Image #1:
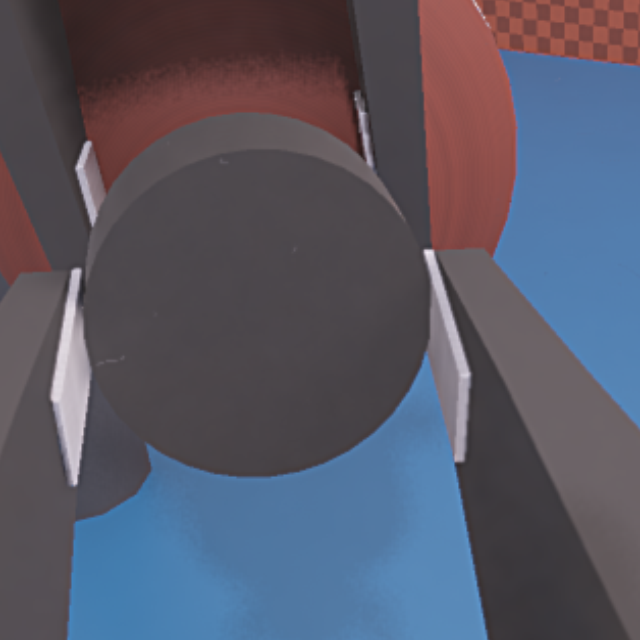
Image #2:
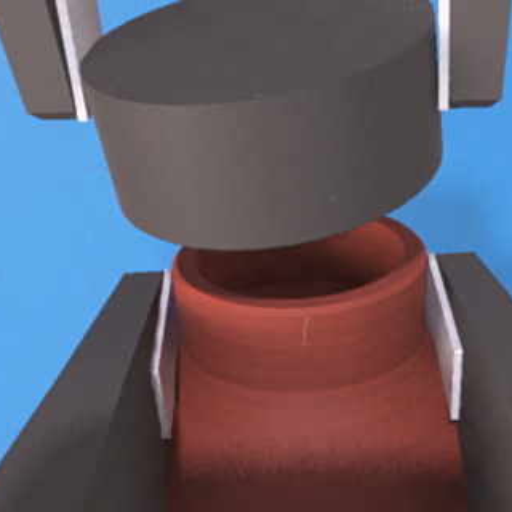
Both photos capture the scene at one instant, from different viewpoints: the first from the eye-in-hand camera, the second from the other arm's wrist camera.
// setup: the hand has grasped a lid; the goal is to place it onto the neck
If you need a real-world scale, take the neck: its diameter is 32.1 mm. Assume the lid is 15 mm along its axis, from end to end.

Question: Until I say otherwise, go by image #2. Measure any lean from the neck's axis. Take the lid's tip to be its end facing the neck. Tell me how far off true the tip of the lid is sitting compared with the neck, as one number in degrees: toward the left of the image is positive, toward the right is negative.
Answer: -5°
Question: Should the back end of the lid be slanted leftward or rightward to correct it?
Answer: It should be slanted rightward.
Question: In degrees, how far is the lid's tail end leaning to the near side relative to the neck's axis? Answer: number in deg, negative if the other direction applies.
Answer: 5
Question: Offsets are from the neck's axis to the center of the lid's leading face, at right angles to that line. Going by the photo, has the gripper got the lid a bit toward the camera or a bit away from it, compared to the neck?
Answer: A bit toward the camera, 7.1 mm.
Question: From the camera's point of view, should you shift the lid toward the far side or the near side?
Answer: The far side
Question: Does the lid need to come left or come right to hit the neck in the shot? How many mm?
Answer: Right, 1.6 mm
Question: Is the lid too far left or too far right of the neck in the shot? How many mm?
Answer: Left, 1.6 mm
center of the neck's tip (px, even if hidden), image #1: [247, 280]
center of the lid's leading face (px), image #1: [248, 274]
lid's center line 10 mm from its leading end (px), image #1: [256, 307]
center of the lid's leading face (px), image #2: [279, 169]
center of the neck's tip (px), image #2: [299, 251]
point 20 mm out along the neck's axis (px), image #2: [288, 87]
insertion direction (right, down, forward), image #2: [0.04, 0.81, 0.59]
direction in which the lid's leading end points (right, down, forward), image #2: [0.13, 0.75, 0.65]
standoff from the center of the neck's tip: 13.1 mm
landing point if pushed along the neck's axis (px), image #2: [288, 276]
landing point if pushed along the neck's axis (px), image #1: [247, 226]
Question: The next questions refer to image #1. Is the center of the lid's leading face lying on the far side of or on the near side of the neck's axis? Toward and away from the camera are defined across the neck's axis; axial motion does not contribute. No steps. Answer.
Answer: near side
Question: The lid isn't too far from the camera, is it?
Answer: No, it isn't.
